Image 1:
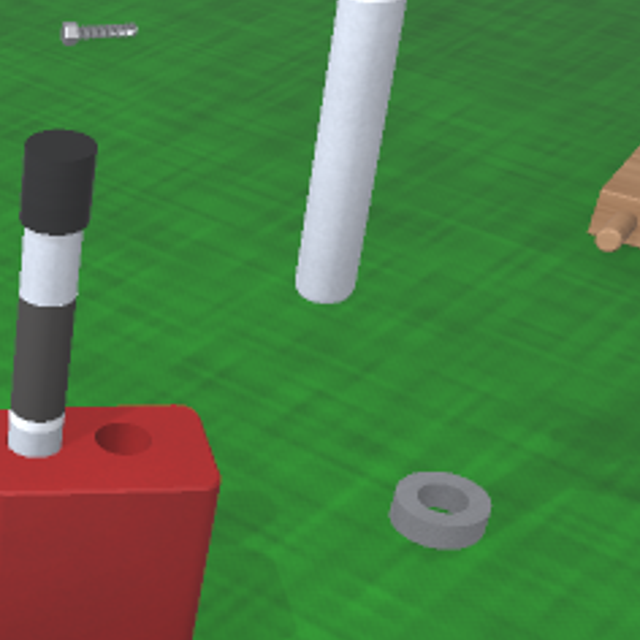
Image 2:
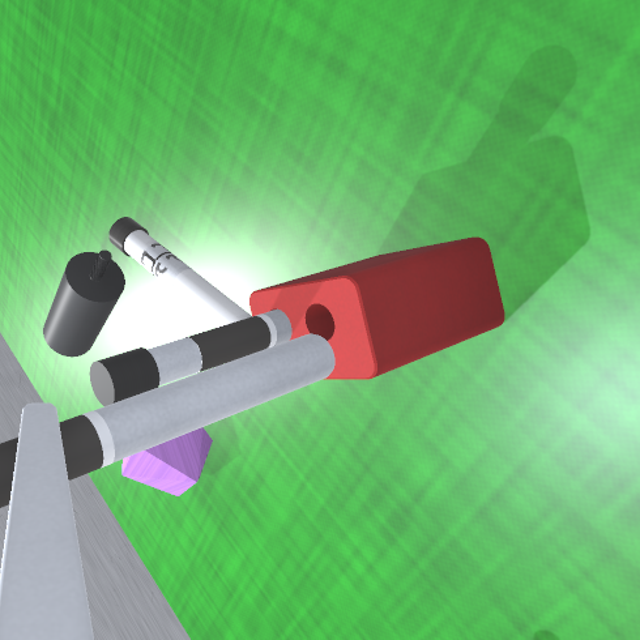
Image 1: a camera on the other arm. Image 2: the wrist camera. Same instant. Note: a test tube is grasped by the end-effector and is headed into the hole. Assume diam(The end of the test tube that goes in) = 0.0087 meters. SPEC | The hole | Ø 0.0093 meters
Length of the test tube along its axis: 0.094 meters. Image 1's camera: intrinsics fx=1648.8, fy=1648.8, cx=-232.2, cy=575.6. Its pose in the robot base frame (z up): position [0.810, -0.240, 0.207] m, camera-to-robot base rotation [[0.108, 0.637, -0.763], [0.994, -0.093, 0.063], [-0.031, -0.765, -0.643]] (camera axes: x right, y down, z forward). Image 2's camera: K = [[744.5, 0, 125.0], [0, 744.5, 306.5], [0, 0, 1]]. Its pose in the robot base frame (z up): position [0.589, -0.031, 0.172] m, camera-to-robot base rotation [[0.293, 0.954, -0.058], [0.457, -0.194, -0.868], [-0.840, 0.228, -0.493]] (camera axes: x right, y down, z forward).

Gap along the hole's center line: 28 mm
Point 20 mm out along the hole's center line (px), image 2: [255, 344]
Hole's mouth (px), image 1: [123, 438]

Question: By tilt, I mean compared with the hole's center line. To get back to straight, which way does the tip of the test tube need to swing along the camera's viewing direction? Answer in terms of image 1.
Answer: Toward the camera

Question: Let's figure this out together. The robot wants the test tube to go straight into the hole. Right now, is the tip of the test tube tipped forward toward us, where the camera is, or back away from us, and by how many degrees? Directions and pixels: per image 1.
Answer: Back away from us, 2 degrees.
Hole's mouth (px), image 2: [319, 322]
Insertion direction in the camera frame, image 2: [0.84, -0.23, 0.49]

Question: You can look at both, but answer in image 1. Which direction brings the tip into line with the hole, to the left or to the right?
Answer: Left

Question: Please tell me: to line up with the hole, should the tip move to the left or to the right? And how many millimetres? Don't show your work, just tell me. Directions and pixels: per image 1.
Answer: 27 mm left
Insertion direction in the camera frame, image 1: [0.03, 0.76, 0.64]
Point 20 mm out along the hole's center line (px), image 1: [136, 334]
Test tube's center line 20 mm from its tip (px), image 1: [343, 170]

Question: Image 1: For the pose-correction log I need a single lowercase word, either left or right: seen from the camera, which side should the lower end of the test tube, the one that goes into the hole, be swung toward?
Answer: left

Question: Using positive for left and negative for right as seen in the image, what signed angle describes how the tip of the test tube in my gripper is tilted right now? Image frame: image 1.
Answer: -2°
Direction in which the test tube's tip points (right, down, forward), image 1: [0.08, 0.75, 0.66]
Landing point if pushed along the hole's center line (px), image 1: [292, 439]
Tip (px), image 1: [323, 289]
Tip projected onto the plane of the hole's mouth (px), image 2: [416, 319]
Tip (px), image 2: [319, 354]
